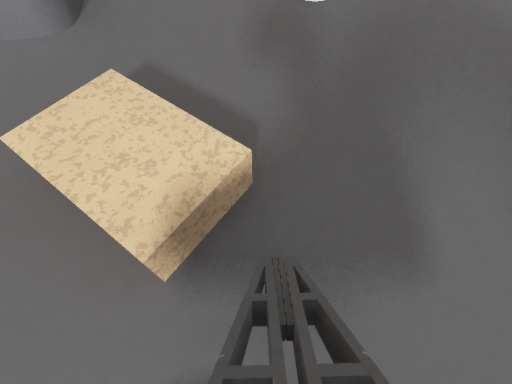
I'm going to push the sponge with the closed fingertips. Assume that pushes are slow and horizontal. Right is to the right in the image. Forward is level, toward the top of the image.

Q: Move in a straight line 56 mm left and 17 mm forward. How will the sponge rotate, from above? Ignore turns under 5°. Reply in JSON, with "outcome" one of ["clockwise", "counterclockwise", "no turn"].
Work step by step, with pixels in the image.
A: The push goes from (277, 263) to (157, 229).
In the image, it goes mostly left.
The center of mass is at (134, 162).
The push's line passes below the center of mass.
Pushing left, below the center of mass, turns it clockwise.
Answer: {"outcome": "clockwise"}
